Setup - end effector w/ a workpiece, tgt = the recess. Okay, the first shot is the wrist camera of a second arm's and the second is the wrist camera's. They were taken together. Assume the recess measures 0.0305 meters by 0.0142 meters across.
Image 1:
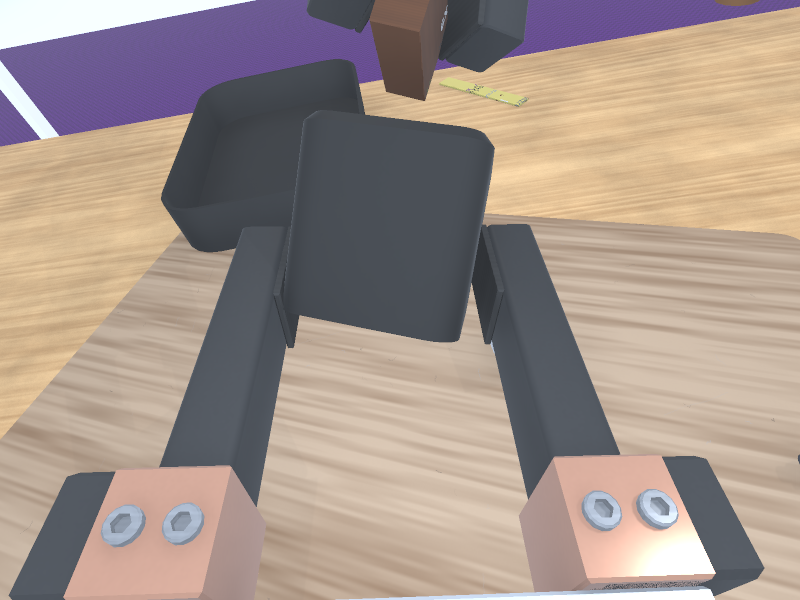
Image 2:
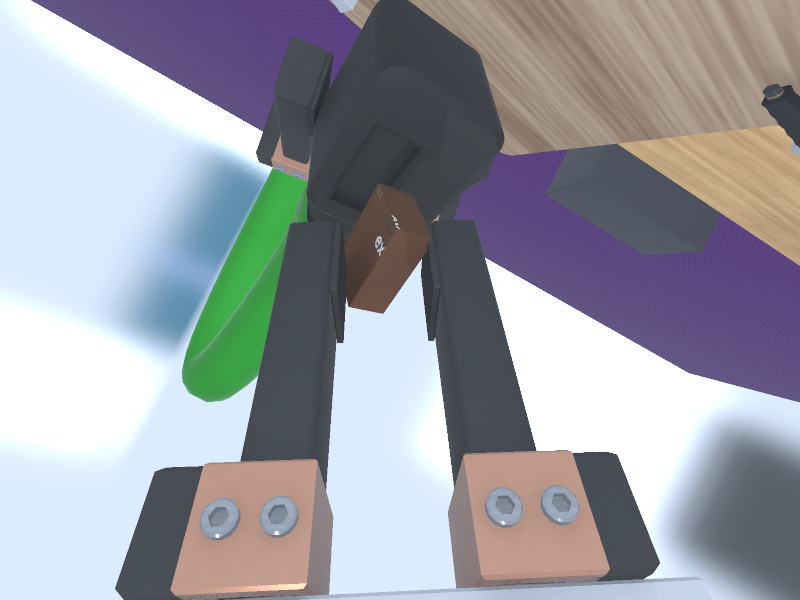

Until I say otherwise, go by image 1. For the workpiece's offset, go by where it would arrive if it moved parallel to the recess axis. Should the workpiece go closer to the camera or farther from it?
Farther
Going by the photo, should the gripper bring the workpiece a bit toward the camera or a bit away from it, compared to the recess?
A bit away from the camera, 4.6 mm.
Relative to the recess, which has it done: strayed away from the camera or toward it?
toward
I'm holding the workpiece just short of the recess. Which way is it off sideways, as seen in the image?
Right.
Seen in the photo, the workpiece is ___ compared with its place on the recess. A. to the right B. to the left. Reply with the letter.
A
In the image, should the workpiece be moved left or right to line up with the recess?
Left
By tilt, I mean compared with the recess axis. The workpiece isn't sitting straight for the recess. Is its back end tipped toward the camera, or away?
Away
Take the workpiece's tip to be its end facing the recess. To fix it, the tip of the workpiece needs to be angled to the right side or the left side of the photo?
It needs to be angled to the right side.
